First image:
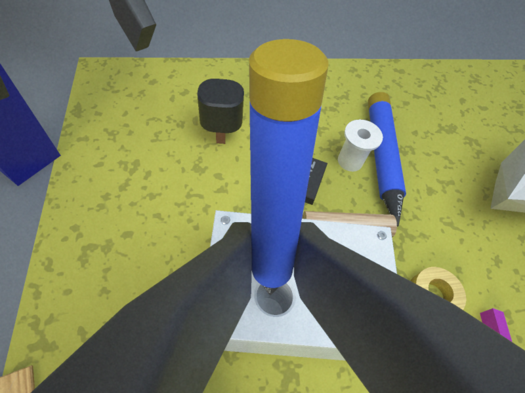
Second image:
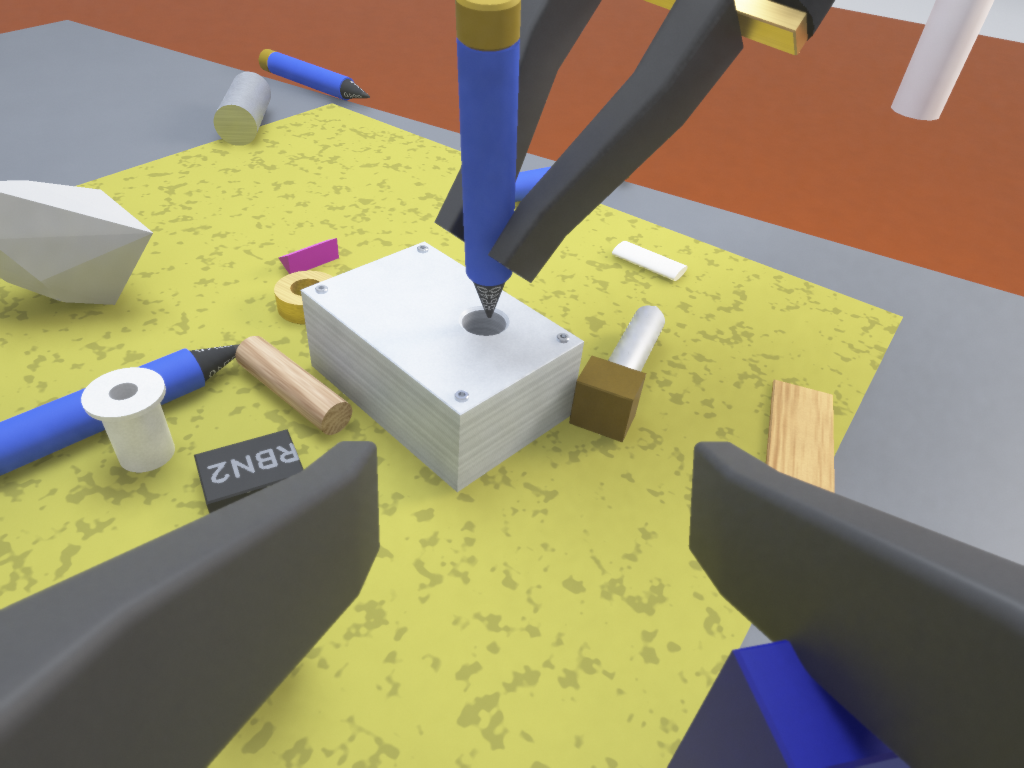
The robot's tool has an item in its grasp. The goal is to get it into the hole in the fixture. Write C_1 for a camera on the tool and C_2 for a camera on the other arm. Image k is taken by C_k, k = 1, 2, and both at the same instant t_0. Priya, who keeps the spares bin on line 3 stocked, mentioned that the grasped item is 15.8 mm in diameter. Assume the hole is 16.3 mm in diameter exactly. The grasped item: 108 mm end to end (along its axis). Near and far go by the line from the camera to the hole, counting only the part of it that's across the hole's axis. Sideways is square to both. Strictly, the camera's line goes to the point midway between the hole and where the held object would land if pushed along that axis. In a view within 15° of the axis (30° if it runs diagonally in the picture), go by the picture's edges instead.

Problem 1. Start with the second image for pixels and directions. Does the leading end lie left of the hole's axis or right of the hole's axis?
right

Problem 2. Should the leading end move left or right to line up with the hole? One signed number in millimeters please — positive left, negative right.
1.8

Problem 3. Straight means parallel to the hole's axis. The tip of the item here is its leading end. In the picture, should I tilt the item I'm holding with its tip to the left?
Yes

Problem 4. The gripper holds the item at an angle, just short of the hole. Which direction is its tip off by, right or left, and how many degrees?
Right, 3 degrees

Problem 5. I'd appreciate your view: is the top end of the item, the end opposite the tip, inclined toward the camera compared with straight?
Yes

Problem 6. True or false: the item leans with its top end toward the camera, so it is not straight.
True

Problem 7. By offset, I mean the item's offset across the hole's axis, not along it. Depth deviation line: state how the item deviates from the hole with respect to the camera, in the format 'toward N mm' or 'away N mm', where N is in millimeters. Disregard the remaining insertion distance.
toward 1.6 mm

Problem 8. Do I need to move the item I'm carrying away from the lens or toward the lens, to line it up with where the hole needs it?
I need to move it away from the lens.

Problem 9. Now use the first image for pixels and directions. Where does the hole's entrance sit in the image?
[275, 295]

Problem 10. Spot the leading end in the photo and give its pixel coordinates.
[270, 293]

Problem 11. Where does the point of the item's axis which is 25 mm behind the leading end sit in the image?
[272, 264]

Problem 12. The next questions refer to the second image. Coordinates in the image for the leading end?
[489, 316]

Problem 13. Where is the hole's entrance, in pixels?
[484, 320]

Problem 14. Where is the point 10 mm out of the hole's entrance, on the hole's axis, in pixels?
[485, 297]

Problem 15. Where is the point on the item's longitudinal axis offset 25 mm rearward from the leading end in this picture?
[489, 262]

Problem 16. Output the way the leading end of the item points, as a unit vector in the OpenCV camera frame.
[-0.03, 0.63, 0.77]

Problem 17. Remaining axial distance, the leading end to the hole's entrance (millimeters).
3.0 mm

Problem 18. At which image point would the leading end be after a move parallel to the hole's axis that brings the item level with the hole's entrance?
[488, 323]

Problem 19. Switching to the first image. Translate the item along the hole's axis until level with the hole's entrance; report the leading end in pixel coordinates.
[269, 295]
